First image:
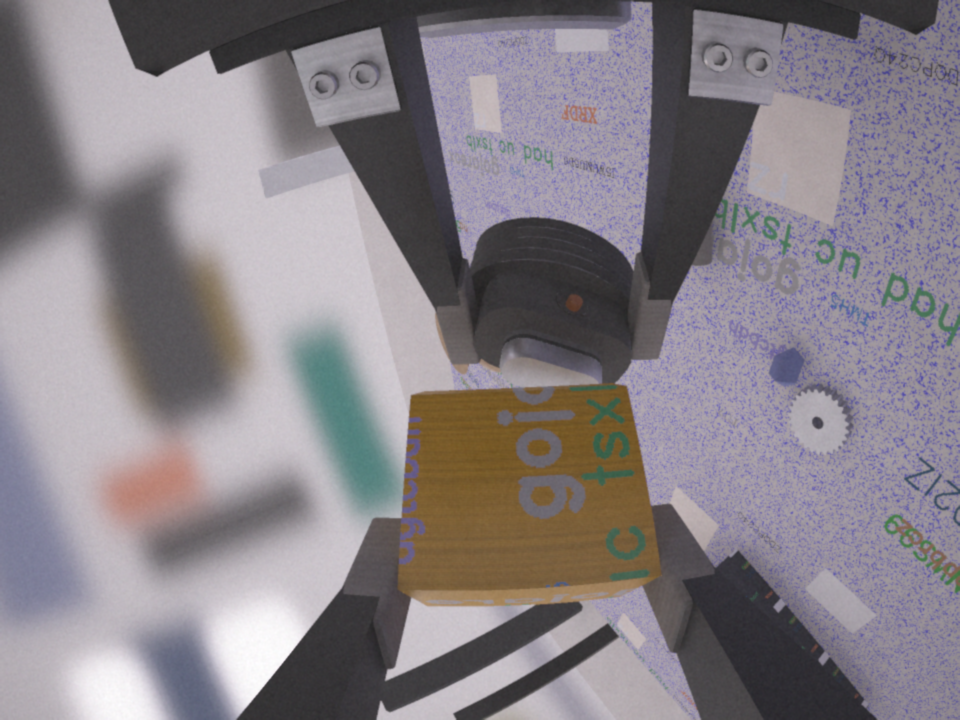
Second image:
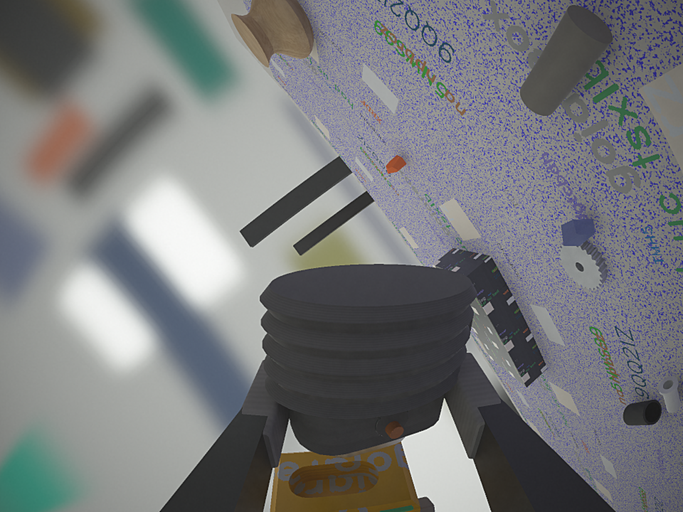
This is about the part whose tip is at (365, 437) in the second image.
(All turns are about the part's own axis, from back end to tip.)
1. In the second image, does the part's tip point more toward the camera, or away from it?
Away
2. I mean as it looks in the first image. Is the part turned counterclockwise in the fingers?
No
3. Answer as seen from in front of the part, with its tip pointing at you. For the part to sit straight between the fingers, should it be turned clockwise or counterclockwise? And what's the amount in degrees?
23° counterclockwise
